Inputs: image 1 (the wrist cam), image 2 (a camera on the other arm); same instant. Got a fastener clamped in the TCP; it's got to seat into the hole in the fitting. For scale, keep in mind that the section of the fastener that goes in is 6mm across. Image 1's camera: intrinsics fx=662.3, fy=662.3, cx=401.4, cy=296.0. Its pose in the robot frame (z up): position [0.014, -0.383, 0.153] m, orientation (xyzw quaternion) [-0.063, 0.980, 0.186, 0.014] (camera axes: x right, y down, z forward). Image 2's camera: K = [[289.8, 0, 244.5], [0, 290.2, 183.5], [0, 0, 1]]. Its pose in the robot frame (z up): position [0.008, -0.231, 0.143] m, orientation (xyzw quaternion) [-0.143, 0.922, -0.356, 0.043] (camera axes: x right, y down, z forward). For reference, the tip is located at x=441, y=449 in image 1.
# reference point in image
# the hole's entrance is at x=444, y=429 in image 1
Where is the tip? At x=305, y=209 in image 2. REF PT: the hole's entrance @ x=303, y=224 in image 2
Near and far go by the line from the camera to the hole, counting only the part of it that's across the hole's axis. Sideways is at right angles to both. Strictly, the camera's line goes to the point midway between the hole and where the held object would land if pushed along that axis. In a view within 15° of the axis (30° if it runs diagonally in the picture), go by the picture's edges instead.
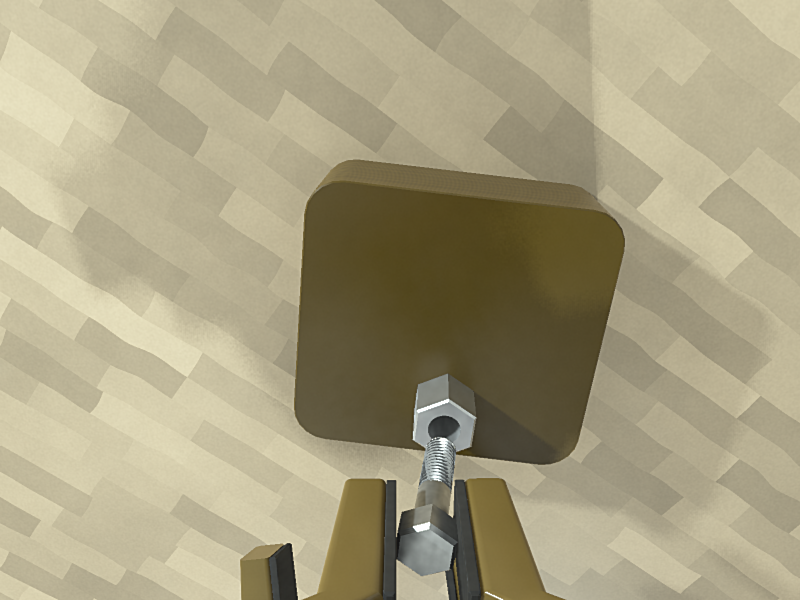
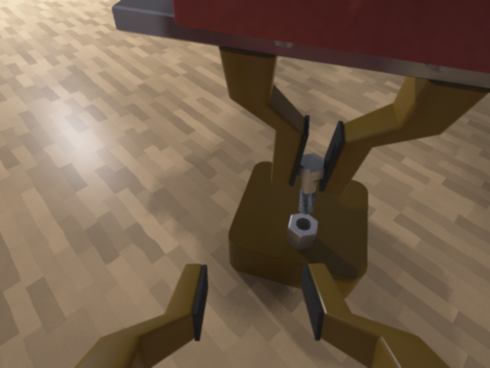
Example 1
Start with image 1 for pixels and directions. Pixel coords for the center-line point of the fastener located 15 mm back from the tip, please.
x=433, y=499
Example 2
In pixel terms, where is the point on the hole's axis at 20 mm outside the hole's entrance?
x=445, y=492
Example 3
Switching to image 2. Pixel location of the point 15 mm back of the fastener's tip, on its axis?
x=308, y=185
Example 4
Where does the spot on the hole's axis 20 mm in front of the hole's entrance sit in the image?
x=312, y=195
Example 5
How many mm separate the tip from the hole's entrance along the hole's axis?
9 mm
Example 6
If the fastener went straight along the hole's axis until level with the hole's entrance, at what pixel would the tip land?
x=302, y=221
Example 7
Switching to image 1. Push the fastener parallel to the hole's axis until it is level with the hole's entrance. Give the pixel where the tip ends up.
x=440, y=424
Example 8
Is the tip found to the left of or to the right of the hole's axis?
left
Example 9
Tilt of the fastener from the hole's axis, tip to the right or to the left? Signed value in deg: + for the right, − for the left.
5.4
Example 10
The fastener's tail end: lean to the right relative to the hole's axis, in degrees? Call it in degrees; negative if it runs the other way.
-5.4
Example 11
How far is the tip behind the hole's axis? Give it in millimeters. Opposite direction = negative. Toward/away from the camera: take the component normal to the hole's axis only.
-1
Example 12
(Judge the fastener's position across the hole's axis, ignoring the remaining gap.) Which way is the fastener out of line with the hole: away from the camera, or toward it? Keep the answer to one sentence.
It is out of line toward the camera.
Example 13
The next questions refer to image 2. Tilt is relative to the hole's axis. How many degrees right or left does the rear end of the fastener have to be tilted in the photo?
5.3° right.
